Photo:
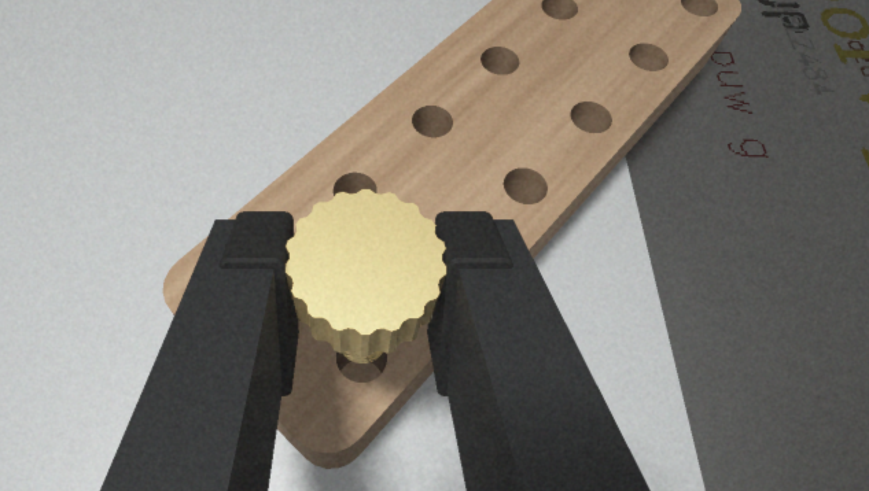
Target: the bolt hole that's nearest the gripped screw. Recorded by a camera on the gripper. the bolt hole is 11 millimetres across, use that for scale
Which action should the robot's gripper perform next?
It's lined up and straight, so slide it straight in.
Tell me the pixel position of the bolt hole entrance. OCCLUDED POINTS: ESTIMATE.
(361, 357)
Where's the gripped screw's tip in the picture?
(362, 340)
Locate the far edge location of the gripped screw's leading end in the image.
(363, 318)
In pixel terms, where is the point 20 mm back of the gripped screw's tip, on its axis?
(363, 302)
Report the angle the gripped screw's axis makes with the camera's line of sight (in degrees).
18.9
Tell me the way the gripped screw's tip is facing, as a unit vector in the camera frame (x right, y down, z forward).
[0.00, 0.50, 0.87]
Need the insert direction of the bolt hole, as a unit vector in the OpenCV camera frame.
[0.00, 0.50, 0.87]
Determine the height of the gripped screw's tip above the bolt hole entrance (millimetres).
10.2
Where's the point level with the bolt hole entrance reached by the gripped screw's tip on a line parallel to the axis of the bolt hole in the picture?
(361, 356)
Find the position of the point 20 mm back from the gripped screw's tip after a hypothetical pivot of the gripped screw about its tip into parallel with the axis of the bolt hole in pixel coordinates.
(363, 302)
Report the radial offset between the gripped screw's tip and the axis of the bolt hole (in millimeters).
0.2
